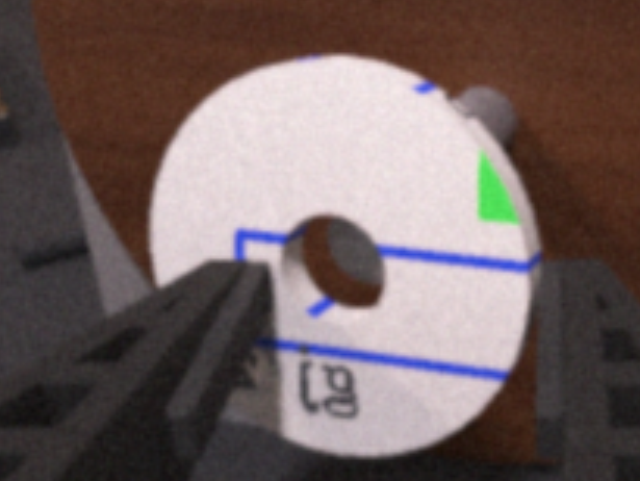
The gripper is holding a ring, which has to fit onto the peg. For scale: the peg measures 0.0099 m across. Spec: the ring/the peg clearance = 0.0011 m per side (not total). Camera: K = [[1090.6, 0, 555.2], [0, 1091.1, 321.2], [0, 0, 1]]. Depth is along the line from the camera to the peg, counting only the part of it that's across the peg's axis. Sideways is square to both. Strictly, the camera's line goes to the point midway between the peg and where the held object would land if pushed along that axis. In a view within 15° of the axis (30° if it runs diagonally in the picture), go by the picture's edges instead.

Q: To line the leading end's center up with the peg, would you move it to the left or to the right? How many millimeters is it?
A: 0 mm
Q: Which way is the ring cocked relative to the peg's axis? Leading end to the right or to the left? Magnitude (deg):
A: Right, 7°
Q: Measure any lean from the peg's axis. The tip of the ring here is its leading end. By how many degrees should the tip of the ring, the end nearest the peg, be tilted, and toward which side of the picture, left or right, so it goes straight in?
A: 7° to the left
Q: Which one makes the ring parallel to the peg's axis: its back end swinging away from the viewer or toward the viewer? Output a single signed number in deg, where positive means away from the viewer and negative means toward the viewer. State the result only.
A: +7
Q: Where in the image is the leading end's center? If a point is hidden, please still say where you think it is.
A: [352, 257]
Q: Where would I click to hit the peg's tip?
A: [368, 245]
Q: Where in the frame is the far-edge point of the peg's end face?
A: [344, 270]
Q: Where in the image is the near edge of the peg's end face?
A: [393, 218]
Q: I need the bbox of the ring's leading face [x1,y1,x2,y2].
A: [176, 56, 540, 437]
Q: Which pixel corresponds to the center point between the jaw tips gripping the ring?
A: [406, 280]
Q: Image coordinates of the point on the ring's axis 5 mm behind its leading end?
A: [332, 269]
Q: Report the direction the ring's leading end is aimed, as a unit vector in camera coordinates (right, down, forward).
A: [0.25, -0.32, 0.92]
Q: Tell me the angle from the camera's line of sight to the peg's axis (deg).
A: 35°
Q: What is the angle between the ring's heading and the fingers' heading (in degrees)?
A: 18°
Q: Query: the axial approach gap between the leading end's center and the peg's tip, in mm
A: 4 mm
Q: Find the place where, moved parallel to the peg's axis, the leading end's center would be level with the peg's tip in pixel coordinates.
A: [366, 242]
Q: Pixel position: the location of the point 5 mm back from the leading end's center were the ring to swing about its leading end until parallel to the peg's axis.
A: [333, 277]
